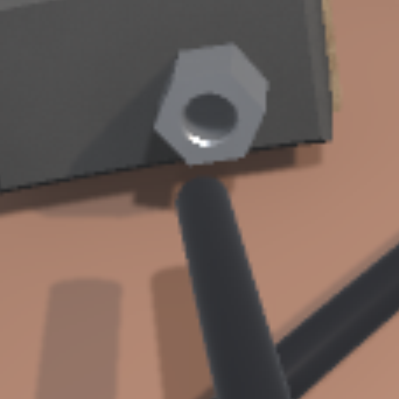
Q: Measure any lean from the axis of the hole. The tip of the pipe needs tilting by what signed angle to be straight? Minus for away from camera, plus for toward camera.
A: +8°
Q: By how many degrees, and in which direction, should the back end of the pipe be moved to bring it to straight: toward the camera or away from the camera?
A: 8°, away from the camera
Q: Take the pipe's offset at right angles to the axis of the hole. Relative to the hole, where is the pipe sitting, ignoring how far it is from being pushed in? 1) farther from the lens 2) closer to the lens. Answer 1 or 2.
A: 1
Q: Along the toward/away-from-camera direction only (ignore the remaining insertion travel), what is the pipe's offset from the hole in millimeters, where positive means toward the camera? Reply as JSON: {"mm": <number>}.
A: {"mm": -1.1}
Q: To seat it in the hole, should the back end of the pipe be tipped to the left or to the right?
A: left
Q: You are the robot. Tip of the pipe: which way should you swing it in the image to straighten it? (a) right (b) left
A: a
